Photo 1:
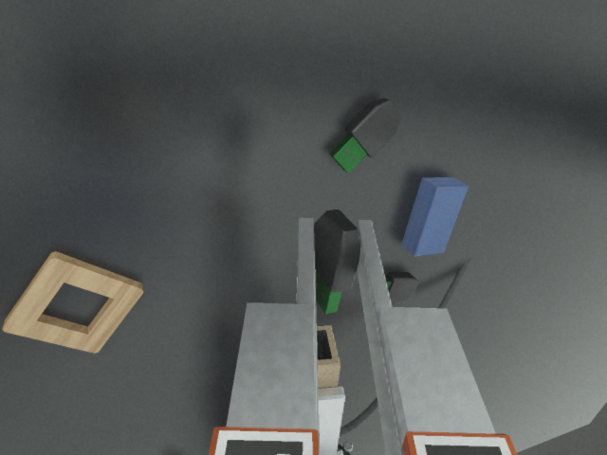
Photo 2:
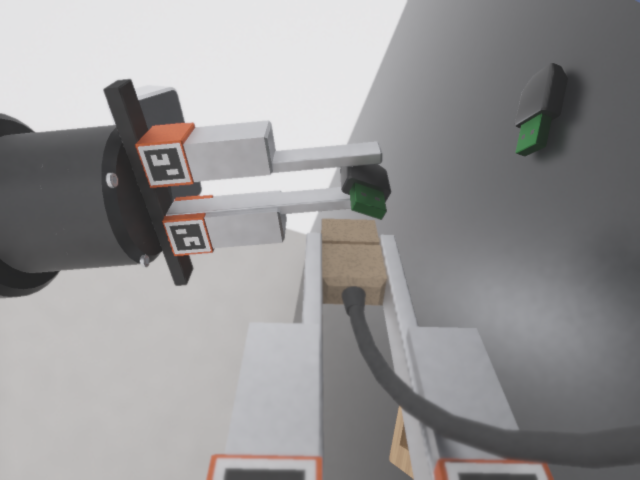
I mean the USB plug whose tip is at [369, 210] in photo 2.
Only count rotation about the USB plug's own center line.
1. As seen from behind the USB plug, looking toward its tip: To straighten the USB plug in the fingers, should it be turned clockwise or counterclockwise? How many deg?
Clockwise, 26.5 degrees
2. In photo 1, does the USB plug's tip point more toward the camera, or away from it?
Away
